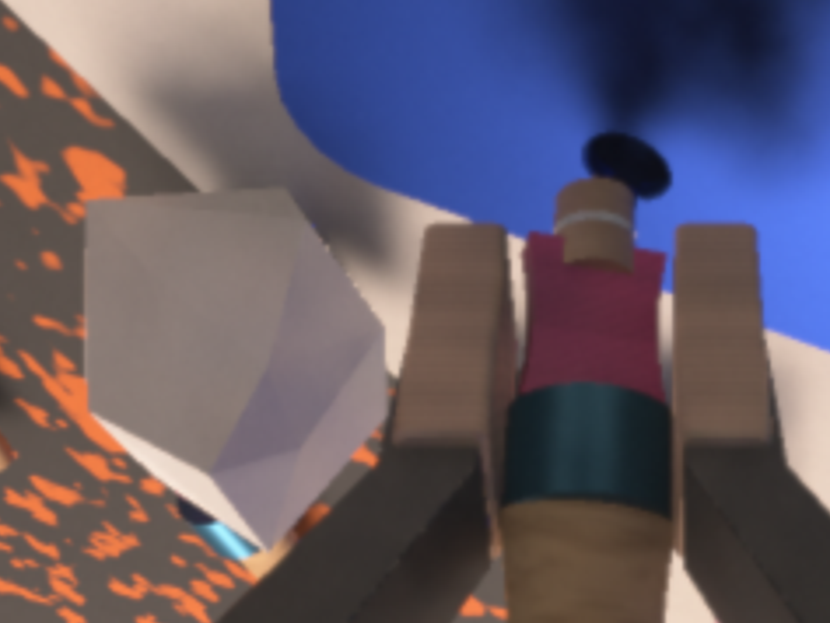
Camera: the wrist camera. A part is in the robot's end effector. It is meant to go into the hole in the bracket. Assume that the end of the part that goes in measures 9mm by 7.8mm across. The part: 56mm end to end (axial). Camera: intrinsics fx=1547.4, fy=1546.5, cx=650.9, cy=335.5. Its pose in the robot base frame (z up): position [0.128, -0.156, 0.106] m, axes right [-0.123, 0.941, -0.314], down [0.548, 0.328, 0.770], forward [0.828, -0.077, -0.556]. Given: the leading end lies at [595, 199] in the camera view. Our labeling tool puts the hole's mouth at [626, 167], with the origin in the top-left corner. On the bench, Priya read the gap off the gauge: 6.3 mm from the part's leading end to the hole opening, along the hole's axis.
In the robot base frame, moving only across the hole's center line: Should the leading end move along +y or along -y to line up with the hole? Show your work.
Move right ≈ 1.5 mm, along [0.17, 0.99, 0.00]
Move to the far side ≈ 1.2 mm, along [0.99, -0.17, 0.00]
y: 1.5 × 0.99 + 1.2 × -0.17 = 1.3 mm
Final answer: +y
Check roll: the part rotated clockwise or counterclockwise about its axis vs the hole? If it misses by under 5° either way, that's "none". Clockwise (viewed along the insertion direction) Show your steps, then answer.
Across its leading end, its midline runs from [556, 193] to [633, 206]
Matched to the hole, that would run from [555, 196] to [634, 203]
So it's rolled about 8° clockwise
Final answer: clockwise
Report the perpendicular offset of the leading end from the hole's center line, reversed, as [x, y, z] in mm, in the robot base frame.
[1.5, 1.2, 0.0]
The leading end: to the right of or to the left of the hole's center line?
left
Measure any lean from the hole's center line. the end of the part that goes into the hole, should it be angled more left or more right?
right
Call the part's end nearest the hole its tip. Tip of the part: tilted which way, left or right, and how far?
19° to the left
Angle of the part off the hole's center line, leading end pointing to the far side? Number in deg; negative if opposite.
-1
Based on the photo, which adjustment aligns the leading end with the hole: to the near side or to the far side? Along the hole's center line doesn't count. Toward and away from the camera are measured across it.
far side
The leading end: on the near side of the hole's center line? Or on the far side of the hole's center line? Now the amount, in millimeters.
1.2 mm to the near side
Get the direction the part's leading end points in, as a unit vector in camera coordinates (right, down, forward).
[0.00, -0.87, 0.49]
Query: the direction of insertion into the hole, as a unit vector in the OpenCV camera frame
[0.31, -0.77, 0.56]
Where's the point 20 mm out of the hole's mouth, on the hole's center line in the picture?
[556, 320]
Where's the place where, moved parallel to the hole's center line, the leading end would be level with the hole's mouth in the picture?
[616, 153]
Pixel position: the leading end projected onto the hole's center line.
[605, 213]
